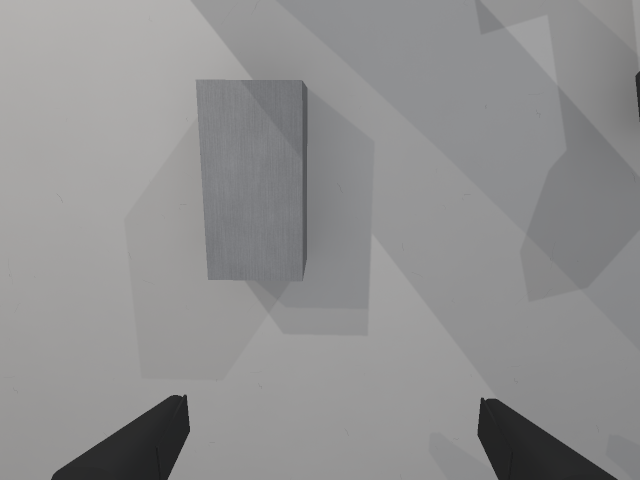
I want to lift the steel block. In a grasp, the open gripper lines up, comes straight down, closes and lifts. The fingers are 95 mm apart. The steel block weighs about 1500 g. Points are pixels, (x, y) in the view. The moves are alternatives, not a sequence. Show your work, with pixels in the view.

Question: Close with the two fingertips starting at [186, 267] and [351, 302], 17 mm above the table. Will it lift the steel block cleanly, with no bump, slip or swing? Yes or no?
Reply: Way in: clear.
The fingers overlap it by 23 mm from their tips.
They meet a corner or a slope.
That's too steep for friction to hold.
Answer: No

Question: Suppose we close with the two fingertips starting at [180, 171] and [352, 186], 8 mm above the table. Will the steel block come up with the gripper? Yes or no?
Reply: Way in: clear.
The fingers overlap it by 32 mm from their tips.
Width at the pads: 48 mm
Once gripped, the pads press on it head-on.
Weight: about 1500 g
Center of mass: [259, 180], 1 mm horizontally from the middle of where it's gripped
The pads can hold that.
Answer: Yes
